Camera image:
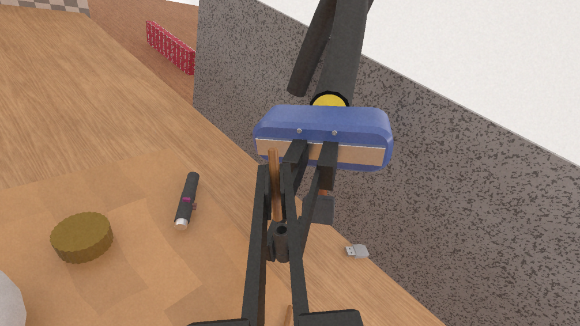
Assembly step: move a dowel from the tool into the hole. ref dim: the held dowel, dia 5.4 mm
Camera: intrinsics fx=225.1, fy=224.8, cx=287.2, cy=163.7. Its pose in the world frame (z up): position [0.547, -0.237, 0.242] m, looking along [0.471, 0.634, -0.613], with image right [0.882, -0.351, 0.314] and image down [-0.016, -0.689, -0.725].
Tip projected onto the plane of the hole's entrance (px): [278, 225]
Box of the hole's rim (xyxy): [276, 225, 286, 232]
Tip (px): [278, 219]
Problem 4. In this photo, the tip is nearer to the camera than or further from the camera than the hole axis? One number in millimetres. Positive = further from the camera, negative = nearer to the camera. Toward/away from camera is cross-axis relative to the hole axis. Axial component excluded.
2.9
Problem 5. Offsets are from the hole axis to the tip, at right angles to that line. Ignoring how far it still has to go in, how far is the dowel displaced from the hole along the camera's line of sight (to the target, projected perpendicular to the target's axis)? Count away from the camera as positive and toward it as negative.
+2.9 mm
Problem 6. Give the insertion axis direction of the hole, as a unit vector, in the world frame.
[0.27, -0.28, -0.92]
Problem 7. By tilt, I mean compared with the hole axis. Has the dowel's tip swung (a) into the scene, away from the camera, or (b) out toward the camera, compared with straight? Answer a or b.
b
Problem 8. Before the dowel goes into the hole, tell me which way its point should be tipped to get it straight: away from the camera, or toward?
Away
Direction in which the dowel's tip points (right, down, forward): [0.05, 0.96, 0.29]
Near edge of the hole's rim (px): [281, 232]
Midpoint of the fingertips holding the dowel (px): [275, 175]
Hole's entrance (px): [281, 228]
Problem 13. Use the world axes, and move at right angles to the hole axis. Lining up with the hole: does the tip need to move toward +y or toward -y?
-y
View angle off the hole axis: 43°
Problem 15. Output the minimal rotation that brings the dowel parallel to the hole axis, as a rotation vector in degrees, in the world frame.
[13, -5, 5]
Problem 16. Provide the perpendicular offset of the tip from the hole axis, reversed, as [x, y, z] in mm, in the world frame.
[0.5, -3.1, 1.1]
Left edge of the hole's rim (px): [276, 229]
